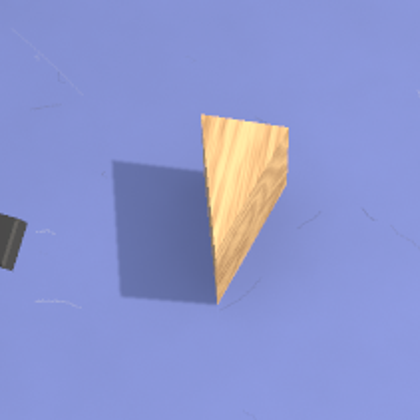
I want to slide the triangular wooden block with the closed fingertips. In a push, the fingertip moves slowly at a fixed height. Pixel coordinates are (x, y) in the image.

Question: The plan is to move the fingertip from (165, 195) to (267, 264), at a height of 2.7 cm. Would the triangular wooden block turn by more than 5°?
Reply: Yes.

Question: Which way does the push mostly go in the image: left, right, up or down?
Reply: right
